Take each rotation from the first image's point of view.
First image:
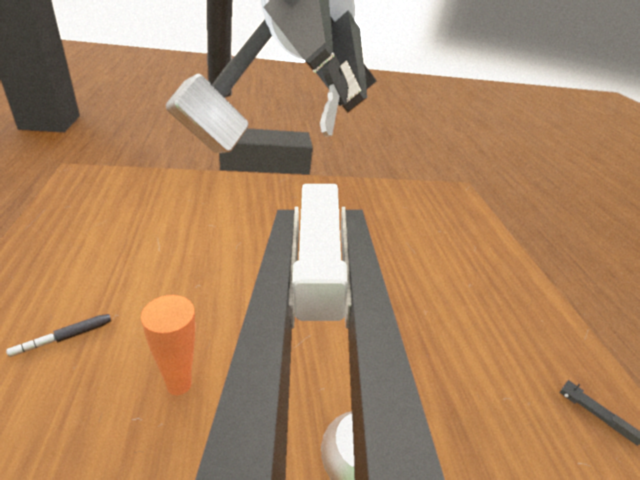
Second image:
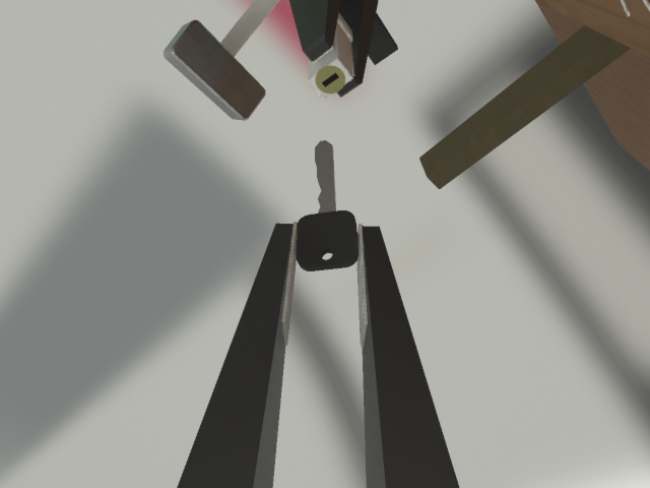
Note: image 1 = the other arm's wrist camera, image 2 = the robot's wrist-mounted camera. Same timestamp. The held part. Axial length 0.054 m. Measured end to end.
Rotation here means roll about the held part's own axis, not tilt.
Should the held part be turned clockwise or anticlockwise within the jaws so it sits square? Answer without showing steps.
anticlockwise

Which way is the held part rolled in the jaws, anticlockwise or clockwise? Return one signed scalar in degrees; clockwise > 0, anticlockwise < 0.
11.6
